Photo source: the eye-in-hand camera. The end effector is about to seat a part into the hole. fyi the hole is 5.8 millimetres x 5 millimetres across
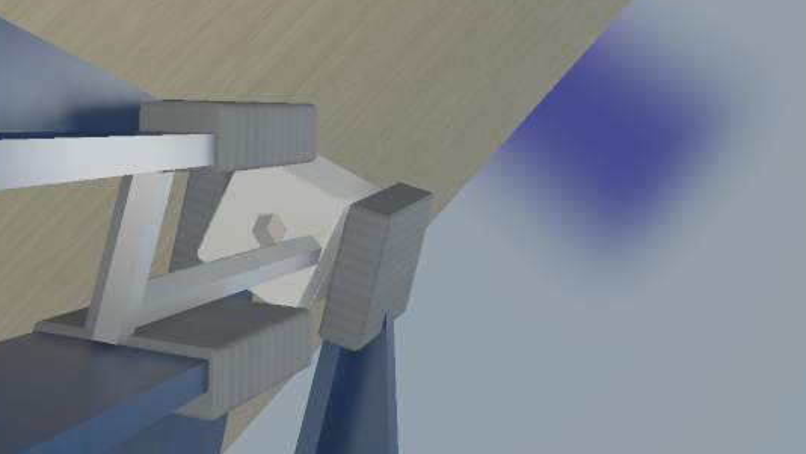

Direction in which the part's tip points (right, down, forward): [0.43, 0.03, 0.90]
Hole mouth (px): (267, 230)
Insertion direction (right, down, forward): [0.36, 0.06, 0.93]
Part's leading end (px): (308, 250)
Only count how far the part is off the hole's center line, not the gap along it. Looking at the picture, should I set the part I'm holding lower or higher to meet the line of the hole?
higher
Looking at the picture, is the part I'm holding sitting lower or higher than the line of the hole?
lower
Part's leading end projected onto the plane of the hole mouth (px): (310, 249)
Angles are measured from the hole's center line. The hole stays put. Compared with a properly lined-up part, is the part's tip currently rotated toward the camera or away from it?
The tip is rotated 5.1° toward the camera.
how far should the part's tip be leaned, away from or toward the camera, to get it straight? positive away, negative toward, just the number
+5.1°
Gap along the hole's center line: 1 mm
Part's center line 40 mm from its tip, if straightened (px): (177, 291)
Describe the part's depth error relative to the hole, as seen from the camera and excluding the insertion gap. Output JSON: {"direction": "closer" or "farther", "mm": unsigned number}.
{"direction": "closer", "mm": 6}
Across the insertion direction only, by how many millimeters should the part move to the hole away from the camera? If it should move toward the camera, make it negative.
+6 mm
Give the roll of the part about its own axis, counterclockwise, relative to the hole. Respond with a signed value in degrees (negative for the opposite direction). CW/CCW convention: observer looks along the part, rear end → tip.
9.5
